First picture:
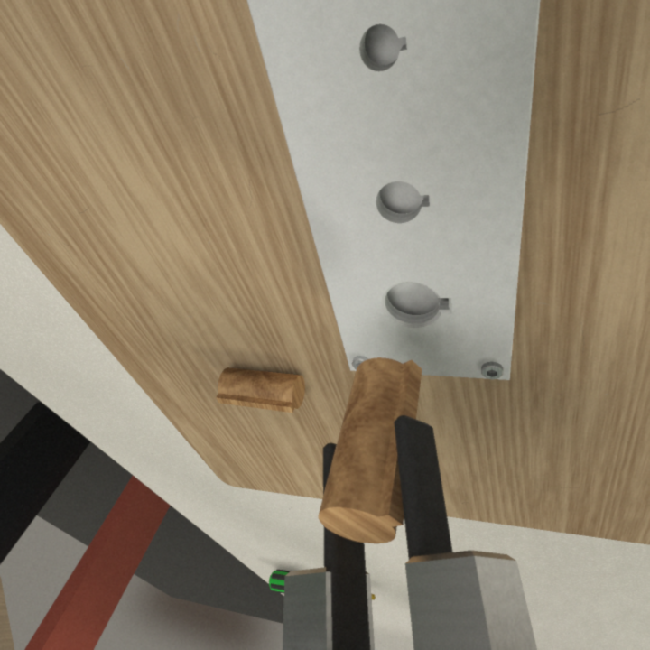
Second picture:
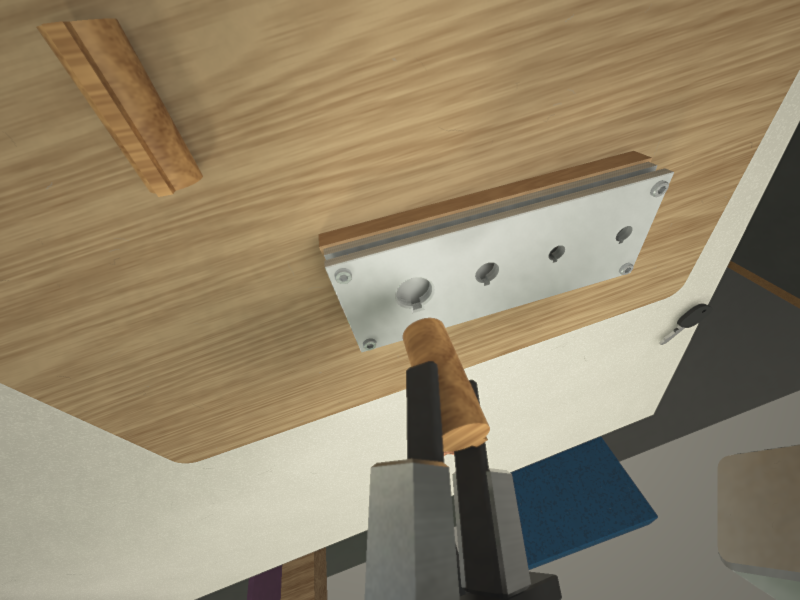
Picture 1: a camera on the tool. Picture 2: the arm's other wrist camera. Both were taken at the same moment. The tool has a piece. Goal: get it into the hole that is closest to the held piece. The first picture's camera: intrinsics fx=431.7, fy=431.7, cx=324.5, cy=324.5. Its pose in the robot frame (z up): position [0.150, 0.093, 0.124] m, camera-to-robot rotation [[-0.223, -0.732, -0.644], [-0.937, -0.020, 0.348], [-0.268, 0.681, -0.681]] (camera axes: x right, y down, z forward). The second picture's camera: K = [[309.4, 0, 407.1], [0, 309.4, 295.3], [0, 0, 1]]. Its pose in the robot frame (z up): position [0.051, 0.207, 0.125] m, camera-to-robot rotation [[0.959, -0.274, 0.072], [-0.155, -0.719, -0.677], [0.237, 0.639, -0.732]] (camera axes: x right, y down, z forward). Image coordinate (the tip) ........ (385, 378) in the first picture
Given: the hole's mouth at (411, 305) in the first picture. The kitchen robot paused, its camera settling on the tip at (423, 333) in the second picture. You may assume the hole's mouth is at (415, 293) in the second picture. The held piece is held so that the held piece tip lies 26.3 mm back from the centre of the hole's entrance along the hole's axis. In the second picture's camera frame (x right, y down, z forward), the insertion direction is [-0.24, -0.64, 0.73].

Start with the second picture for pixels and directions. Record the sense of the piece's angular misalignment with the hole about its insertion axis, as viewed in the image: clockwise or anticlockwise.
anticlockwise
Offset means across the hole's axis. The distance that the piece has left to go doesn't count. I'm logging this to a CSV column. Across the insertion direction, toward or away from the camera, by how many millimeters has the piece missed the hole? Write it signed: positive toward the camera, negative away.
4
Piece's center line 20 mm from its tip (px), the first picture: (372, 443)
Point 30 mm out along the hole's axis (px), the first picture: (395, 382)
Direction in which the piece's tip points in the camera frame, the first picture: [0.25, -0.68, 0.69]
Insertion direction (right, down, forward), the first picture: [0.27, -0.68, 0.68]
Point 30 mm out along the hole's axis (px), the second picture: (435, 344)
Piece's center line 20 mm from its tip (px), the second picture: (440, 378)
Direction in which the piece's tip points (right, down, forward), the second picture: [-0.24, -0.65, 0.72]
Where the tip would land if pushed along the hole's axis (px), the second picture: (407, 289)
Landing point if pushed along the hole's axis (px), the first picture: (399, 313)
